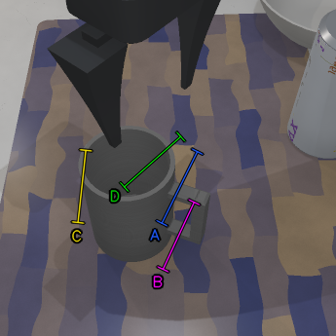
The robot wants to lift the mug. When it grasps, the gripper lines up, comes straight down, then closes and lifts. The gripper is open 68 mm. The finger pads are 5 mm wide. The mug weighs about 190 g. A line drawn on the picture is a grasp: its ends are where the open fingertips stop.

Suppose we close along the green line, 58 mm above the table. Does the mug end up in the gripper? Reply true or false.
true
